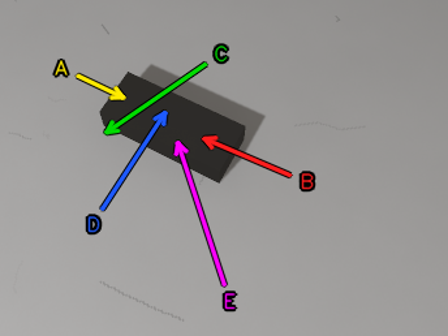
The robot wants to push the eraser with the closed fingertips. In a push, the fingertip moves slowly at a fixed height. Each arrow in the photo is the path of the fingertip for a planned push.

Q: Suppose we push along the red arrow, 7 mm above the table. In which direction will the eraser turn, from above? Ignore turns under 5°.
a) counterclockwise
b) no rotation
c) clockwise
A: b
